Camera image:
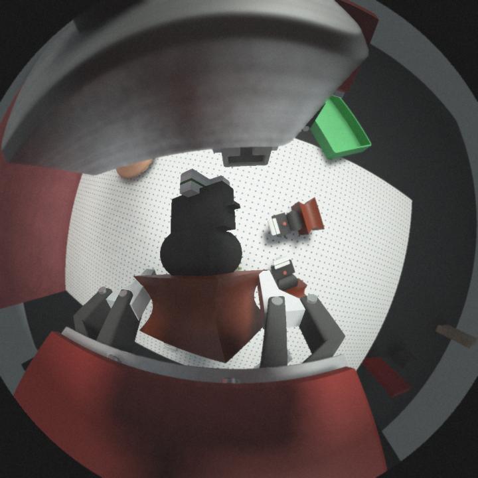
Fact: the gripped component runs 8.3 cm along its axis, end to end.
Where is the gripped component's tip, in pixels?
(200, 178)

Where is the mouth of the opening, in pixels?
(246, 153)

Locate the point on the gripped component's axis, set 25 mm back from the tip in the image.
(200, 220)

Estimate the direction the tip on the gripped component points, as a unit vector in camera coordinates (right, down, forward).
[-0.06, -0.99, 0.14]

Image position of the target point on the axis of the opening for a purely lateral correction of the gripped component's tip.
(249, 181)

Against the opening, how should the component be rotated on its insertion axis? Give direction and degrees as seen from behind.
Clockwise 26.6°

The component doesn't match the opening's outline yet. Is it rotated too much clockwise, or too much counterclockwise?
It's rotated too much counterclockwise.

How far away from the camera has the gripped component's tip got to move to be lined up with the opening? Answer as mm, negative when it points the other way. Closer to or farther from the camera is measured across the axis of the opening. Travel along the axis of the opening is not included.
+7.1

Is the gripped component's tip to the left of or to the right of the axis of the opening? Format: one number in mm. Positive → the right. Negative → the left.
-29.2

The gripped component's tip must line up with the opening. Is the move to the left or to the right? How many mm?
29.2 mm right

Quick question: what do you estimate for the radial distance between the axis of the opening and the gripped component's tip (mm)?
30.0
